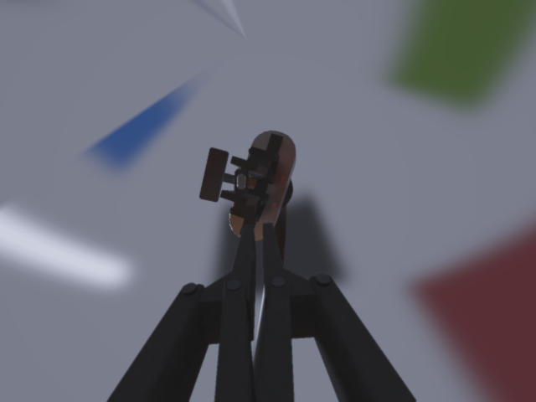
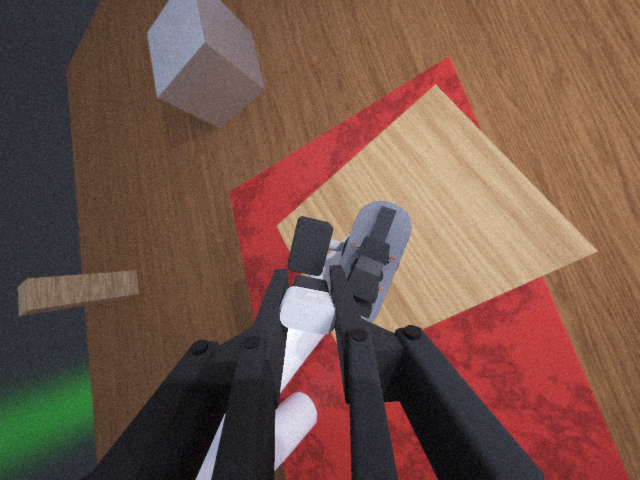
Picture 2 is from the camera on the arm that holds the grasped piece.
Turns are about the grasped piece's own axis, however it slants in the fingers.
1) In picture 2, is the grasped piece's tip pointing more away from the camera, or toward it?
away
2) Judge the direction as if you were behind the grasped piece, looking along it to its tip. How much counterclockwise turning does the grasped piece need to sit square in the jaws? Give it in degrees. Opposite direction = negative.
+15.4
